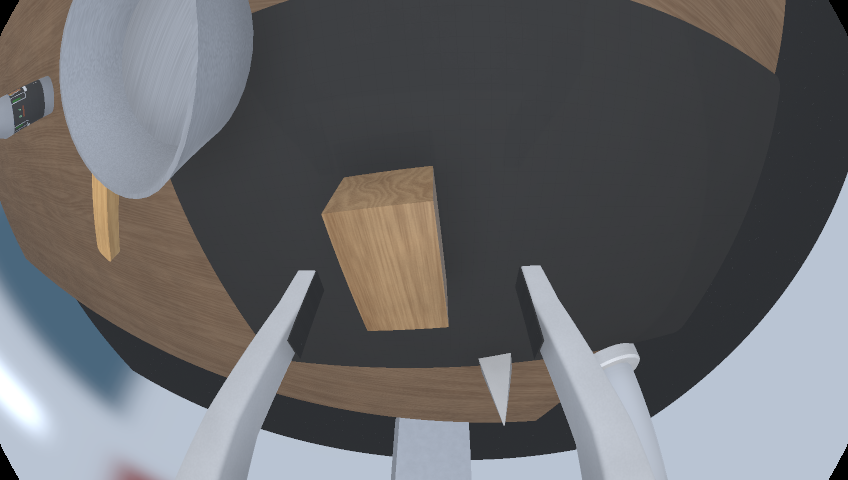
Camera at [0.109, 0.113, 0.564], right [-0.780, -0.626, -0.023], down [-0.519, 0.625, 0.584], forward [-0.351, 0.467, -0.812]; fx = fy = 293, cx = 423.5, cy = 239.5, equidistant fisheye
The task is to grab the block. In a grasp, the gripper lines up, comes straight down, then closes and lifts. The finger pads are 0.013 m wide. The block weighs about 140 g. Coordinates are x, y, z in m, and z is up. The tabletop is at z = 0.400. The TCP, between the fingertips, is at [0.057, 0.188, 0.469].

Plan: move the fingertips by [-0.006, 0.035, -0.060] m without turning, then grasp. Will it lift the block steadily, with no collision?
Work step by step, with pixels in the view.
Open fingertips: [332, 253] and [464, 250]
Their height above the table: 0.009 m
Way in: clear.
The fingers overlap it by 0.036 m from their tips.
Width at the pads: 0.056 m
Once gripped, the pads press on it head-on.
Weight: about 140 g
Center of mass: [396, 255], 0.008 m horizontally from the middle of where it's gripped
The pads can hold that.
Answer: Yes.
